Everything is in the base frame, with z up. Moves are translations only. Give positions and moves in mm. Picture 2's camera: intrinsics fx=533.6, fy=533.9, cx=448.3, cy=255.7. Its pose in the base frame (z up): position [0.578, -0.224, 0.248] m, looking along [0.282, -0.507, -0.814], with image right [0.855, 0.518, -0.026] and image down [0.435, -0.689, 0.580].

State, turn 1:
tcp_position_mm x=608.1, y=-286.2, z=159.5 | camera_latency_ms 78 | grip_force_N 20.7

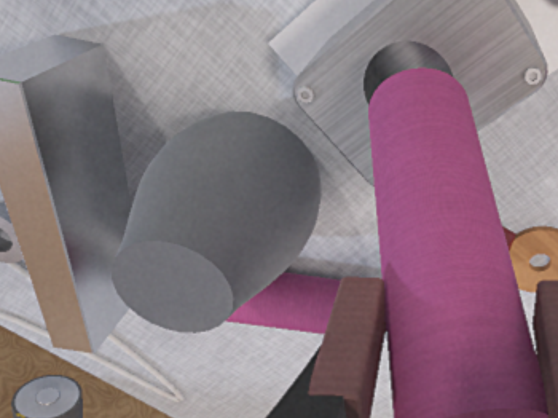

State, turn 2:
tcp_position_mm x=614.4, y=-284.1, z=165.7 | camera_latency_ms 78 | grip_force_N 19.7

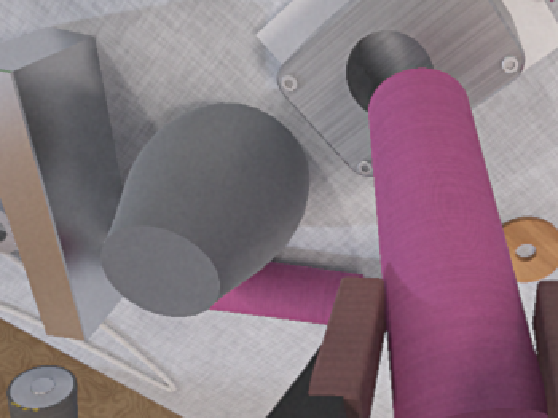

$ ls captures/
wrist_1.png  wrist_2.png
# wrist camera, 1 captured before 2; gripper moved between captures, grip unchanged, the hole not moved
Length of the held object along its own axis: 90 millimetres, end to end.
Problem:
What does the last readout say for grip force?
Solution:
19.7 N
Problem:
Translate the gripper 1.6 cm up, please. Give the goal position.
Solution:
x=614.4, y=-284.1, z=181.7
